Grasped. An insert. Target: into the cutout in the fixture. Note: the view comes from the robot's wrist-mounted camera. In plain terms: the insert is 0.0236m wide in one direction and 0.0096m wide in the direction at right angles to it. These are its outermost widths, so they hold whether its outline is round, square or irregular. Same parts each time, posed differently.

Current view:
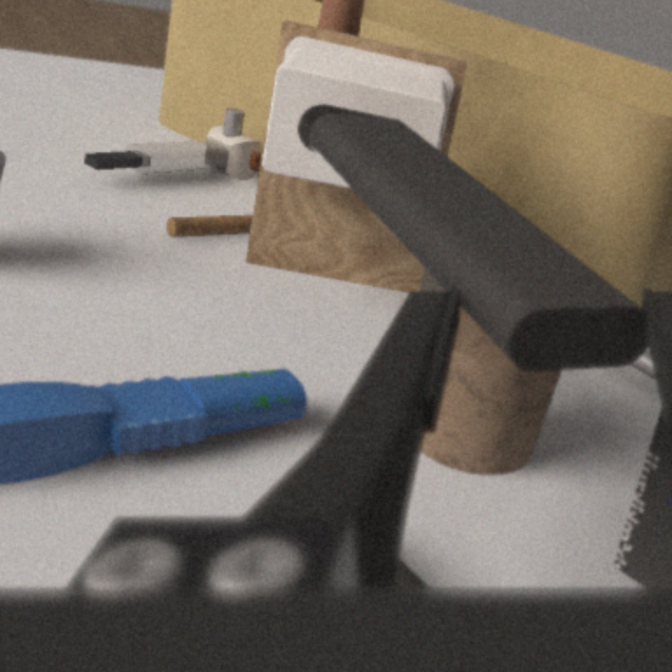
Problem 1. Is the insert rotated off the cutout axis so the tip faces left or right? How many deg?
20 deg left
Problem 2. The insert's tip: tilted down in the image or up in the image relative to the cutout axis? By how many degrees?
4 deg up
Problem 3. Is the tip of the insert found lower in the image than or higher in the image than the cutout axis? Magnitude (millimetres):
1.5 mm higher
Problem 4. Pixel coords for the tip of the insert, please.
[360, 136]
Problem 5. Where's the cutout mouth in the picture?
[354, 136]

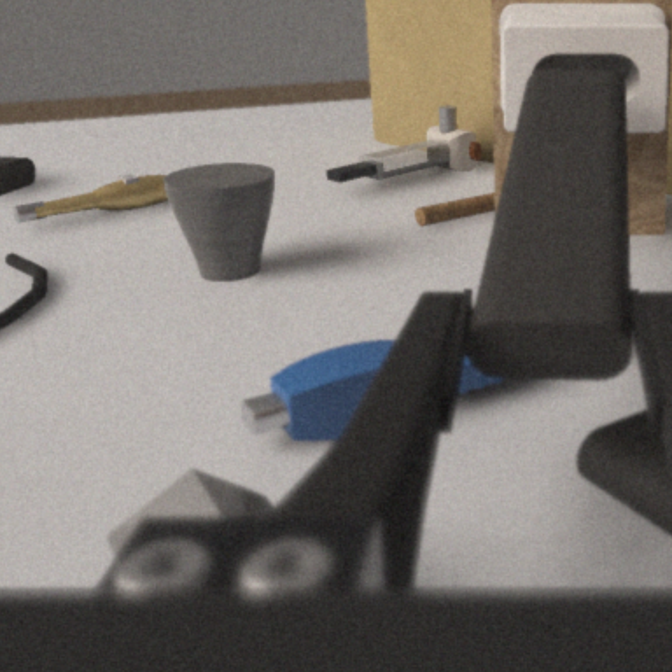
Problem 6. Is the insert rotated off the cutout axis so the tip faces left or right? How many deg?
3 deg right
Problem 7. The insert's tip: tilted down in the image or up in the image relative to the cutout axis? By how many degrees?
10 deg up
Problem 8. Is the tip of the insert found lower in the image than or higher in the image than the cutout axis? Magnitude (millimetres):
1.2 mm lower
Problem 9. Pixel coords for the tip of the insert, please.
[575, 89]
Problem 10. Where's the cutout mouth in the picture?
[585, 79]
